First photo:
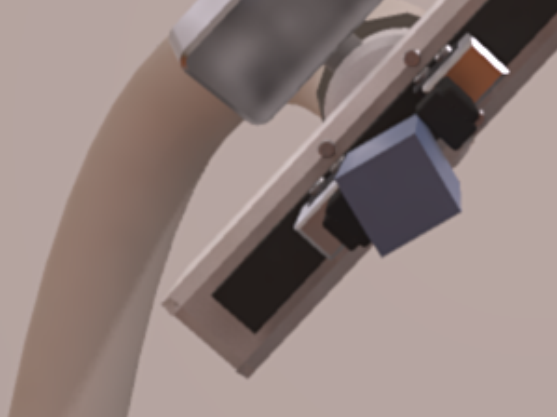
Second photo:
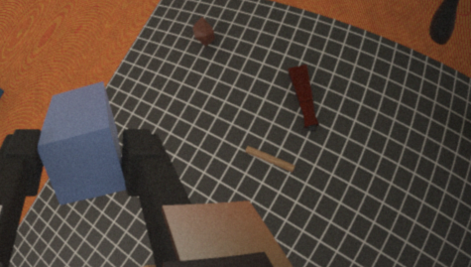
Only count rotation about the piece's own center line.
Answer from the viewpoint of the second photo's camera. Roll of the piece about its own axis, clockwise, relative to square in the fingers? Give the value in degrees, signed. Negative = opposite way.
-17

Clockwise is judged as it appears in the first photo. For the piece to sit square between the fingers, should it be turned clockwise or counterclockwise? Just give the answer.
Counterclockwise
